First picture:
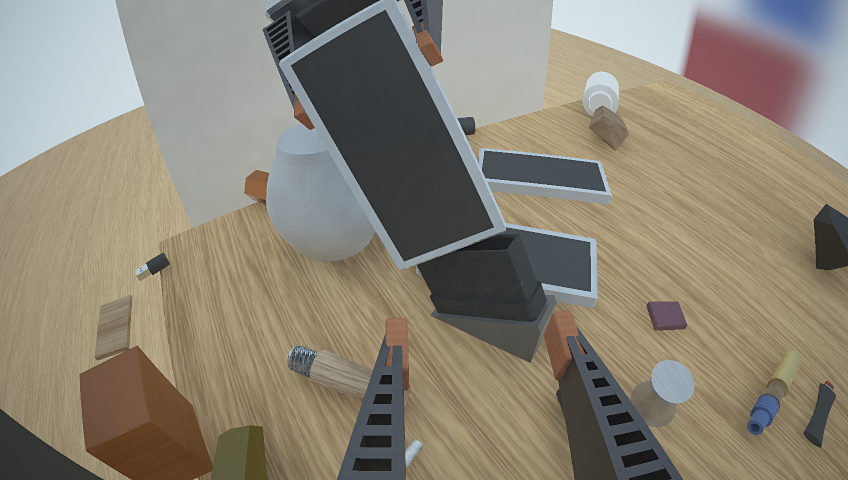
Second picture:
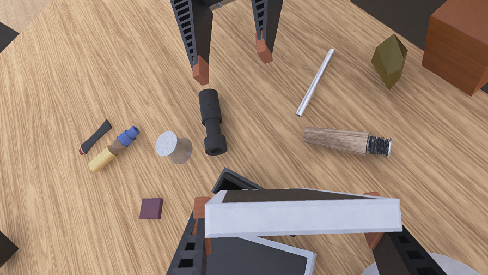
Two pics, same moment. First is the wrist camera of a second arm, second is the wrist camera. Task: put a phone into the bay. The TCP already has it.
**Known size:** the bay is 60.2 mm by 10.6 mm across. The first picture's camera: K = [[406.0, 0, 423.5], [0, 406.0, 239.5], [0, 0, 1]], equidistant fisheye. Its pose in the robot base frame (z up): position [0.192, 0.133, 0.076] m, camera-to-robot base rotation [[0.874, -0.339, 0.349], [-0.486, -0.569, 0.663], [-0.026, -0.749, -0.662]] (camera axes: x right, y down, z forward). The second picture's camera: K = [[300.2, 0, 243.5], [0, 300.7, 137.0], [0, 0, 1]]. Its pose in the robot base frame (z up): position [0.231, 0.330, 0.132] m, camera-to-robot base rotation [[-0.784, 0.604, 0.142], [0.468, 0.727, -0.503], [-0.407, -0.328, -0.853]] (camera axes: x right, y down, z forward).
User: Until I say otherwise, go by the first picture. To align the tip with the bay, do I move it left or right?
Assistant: Right

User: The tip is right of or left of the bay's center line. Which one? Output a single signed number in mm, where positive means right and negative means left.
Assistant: -5.1

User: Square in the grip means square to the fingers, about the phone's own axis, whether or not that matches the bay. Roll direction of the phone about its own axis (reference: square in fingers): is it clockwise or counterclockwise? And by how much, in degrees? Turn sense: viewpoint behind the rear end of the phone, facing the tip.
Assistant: 0 degrees

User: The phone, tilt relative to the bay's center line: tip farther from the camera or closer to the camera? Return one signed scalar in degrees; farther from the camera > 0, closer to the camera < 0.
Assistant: 0

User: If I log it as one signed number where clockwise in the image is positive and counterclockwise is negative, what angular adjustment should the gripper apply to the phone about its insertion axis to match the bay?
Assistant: 30°

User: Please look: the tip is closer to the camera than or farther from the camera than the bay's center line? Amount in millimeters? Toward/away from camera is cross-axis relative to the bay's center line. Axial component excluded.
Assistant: Closer, 5.5 mm

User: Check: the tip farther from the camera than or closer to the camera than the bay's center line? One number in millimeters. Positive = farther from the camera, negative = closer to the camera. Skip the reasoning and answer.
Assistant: -5.5
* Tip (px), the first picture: [452, 248]
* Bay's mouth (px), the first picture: [461, 244]
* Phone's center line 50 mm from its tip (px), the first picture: [407, 163]
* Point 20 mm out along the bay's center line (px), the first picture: [446, 211]
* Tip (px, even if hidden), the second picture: [263, 196]
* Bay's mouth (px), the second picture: [258, 205]
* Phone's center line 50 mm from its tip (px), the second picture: [272, 201]
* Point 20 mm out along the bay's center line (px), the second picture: [259, 208]
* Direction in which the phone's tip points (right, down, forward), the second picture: [-0.04, 0.14, 0.99]
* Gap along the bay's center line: 2.7 mm
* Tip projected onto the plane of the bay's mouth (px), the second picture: [263, 195]
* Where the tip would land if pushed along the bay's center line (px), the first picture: [454, 252]
